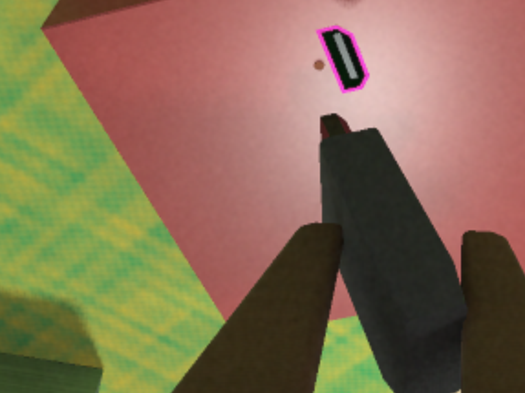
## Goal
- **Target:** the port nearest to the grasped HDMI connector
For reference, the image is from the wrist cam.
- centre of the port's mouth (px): (345, 58)
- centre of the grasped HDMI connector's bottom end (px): (333, 146)
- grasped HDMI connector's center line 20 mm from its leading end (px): (371, 224)
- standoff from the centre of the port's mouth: 23.9 mm
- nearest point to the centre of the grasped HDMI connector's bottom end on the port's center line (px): (336, 144)
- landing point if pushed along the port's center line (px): (342, 61)
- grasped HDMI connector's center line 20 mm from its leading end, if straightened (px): (323, 239)
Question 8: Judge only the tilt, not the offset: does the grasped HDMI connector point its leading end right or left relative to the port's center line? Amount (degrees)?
20 degrees left
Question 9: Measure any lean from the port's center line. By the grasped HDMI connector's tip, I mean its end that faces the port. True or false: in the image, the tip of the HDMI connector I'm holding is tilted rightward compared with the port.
False
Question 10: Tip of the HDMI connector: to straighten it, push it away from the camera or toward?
Toward
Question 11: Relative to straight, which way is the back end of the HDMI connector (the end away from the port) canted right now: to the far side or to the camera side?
Camera side
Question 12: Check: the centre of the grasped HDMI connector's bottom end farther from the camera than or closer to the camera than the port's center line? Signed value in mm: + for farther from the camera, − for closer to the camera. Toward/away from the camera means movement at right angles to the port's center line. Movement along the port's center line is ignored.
0.6
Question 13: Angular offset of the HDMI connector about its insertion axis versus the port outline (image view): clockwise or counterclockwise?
clockwise
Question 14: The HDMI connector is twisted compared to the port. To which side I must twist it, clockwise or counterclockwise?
Counterclockwise
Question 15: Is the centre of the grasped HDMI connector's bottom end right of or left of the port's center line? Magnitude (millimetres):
0.4 mm left
